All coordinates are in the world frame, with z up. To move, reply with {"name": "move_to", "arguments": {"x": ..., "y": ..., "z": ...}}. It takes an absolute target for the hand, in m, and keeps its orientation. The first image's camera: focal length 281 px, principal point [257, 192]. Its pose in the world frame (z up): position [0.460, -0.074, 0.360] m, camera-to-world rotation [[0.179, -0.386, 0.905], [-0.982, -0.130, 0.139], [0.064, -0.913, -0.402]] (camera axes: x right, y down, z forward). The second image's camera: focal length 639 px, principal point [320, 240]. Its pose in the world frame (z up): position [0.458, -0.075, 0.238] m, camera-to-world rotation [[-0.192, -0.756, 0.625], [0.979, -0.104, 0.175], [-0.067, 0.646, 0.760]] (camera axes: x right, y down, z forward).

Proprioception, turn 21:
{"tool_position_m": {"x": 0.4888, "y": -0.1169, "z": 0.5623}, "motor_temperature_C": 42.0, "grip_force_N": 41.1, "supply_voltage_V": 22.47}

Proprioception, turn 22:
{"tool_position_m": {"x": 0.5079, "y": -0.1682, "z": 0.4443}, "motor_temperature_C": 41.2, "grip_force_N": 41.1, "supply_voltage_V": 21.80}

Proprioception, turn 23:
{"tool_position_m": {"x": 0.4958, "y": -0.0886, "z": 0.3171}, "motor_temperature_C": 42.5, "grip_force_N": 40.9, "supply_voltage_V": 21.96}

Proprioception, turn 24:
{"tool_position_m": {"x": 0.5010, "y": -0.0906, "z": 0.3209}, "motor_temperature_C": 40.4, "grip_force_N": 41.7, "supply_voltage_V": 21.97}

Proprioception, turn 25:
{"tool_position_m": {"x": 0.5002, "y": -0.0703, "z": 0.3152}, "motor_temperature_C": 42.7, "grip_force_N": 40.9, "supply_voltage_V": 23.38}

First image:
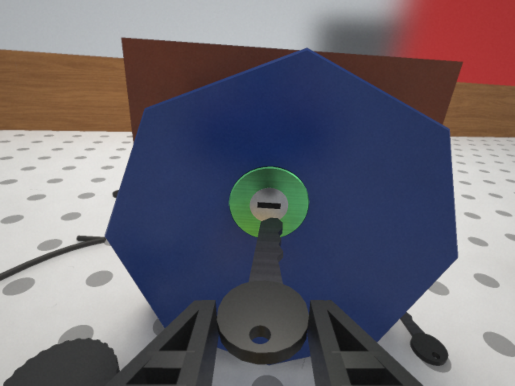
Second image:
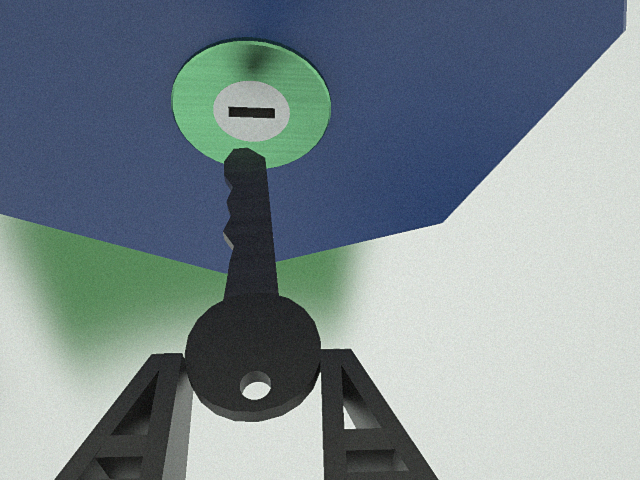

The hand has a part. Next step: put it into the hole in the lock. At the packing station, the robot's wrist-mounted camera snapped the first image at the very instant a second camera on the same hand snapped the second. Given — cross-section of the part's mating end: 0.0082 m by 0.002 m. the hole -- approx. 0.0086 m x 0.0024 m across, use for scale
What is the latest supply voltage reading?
23.38 V
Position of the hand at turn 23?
{"x": 0.4958, "y": -0.0886, "z": 0.3171}
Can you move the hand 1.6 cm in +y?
{"name": "move_to", "arguments": {"x": 0.5002, "y": -0.0543, "z": 0.3152}}
